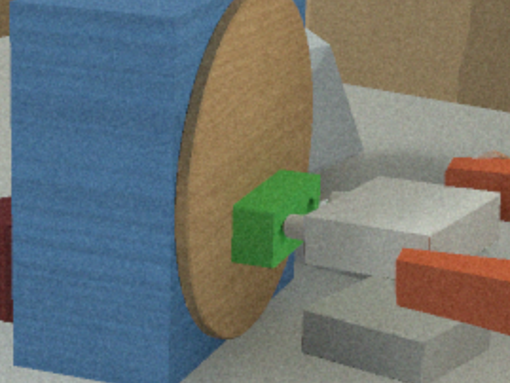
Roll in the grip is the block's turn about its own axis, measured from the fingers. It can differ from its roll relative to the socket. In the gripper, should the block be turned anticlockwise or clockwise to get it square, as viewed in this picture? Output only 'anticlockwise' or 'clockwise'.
anticlockwise
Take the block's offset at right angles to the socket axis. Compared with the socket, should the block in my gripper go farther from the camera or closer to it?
It should go farther from the camera.
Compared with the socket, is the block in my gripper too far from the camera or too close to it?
It's too close to the camera.
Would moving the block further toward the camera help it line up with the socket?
No
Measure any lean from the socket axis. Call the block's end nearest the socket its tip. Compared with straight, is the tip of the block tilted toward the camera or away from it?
The tip is tilted 13° away from the camera.
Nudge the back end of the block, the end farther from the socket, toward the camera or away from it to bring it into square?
Away from it
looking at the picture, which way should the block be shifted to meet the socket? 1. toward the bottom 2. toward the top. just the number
1
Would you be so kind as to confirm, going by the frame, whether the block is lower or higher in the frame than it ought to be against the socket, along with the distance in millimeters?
Higher, 2.4 mm
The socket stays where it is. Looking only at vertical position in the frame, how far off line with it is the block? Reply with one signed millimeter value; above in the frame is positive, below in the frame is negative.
+2.4 mm
